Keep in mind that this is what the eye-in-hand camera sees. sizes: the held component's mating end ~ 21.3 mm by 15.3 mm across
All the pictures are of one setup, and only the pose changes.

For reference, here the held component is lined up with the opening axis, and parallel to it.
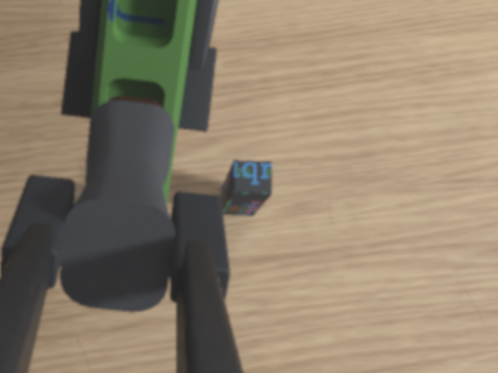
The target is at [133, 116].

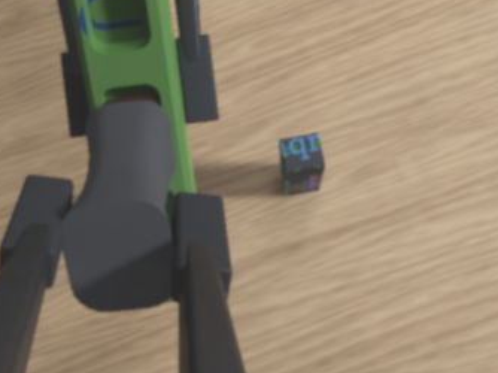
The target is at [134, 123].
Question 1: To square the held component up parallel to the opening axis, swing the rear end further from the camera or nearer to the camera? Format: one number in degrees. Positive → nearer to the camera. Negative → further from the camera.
0
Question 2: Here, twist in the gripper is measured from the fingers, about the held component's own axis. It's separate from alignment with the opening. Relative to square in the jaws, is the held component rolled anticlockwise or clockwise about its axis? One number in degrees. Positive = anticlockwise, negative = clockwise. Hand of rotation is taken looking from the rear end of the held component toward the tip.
15
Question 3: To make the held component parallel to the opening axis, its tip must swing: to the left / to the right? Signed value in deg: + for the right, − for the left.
0
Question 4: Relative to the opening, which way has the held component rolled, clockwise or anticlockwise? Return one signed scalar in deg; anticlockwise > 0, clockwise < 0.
0
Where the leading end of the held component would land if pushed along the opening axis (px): [133, 123]
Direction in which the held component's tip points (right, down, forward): [0.02, -0.37, 0.93]

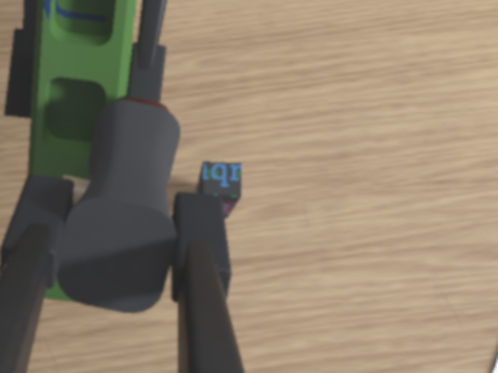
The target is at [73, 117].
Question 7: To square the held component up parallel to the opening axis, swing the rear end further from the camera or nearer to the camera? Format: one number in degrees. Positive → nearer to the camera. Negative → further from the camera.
0
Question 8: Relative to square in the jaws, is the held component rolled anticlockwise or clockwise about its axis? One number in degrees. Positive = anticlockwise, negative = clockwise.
-5
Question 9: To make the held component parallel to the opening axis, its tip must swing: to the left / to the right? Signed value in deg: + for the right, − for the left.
-2
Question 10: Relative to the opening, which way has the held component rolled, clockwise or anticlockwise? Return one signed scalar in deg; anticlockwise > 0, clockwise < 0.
-5
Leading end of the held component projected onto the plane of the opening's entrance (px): [136, 129]
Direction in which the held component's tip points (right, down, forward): [0.05, -0.36, 0.93]

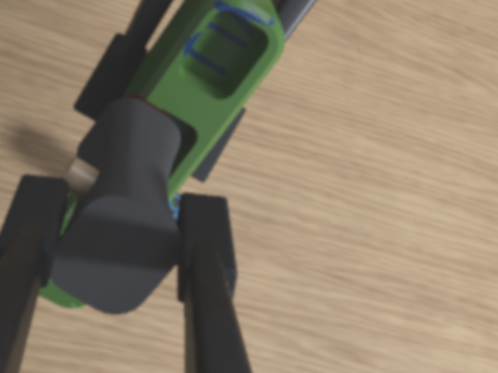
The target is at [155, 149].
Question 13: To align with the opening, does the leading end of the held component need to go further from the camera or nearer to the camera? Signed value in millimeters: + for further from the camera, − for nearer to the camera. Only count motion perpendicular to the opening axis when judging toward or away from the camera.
4.5
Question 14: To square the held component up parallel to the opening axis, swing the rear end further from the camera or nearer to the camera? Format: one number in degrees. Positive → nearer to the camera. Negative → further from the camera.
-2
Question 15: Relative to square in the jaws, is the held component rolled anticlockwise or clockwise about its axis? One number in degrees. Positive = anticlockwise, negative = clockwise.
-29
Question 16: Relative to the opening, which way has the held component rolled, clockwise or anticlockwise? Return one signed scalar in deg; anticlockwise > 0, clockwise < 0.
-3
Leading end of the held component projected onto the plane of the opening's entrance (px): [129, 132]
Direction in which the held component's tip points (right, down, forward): [0.02, -0.37, 0.93]

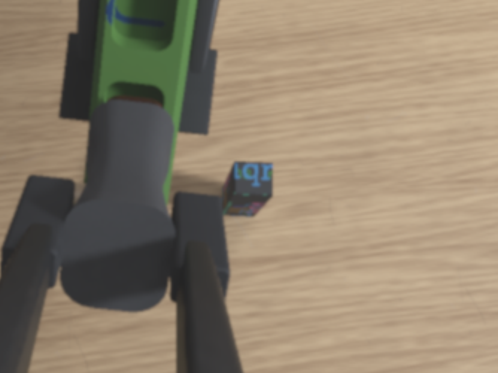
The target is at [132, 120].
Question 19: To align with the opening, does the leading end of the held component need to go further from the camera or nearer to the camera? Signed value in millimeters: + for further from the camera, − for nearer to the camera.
-0.3
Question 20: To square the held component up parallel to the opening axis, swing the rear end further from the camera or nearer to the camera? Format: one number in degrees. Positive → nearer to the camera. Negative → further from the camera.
0
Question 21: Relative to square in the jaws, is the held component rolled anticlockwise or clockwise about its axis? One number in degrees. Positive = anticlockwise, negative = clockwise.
0
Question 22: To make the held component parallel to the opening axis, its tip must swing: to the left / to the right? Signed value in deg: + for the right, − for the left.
0
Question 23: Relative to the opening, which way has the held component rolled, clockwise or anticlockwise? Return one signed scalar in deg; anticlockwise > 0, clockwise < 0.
0
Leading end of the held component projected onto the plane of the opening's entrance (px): [132, 121]
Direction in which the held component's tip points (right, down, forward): [0.02, -0.37, 0.93]

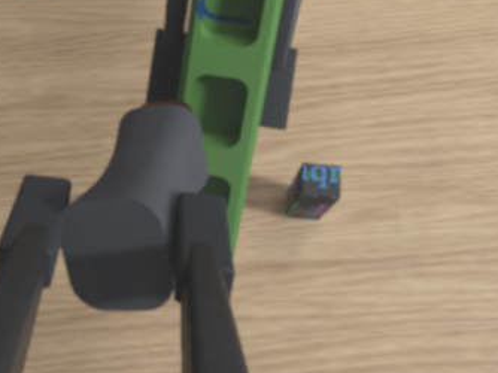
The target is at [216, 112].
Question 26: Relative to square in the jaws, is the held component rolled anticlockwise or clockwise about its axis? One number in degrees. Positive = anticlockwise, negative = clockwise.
17
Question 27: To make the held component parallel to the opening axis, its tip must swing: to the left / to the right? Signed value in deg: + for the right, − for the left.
-6
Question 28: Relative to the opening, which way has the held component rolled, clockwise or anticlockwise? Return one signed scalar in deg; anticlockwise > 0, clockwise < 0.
17
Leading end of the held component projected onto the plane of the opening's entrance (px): [175, 106]
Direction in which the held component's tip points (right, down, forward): [0.21, -0.35, 0.91]

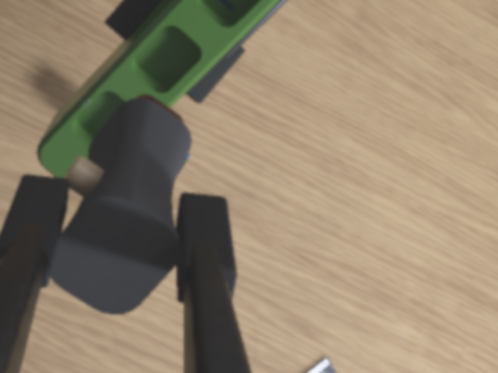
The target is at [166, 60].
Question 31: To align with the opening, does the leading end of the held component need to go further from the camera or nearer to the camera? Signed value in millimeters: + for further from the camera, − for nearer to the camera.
-2.1
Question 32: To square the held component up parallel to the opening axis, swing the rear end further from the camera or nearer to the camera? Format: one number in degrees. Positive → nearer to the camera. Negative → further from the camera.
0
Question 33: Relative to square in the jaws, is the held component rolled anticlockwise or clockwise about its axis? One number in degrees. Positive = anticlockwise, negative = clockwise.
-29
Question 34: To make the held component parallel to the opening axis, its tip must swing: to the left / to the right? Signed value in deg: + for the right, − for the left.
1
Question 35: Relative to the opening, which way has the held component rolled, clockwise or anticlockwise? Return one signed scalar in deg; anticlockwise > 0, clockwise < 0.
6
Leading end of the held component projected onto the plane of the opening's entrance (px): [161, 65]
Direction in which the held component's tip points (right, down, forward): [0.09, -0.37, 0.92]

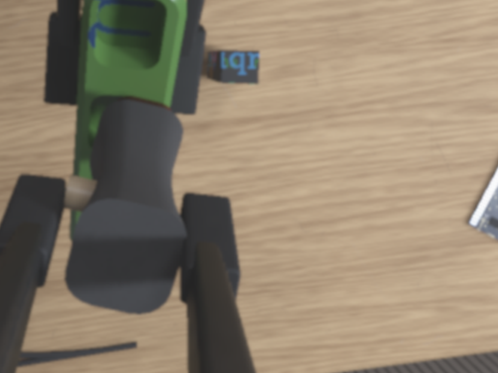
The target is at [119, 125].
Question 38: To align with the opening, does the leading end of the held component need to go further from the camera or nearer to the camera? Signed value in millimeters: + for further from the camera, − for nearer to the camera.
1.3
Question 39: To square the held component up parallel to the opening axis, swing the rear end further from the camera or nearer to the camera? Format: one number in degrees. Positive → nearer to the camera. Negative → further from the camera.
-20
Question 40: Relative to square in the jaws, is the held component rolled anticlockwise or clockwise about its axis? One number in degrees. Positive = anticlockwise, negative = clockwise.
-7
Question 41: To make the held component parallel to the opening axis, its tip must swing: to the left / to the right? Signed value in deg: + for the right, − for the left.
-2
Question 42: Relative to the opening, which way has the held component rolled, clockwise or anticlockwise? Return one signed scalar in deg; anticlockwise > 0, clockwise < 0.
-7
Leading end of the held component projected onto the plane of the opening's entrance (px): [137, 122]
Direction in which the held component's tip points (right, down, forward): [0.02, -0.37, 0.93]
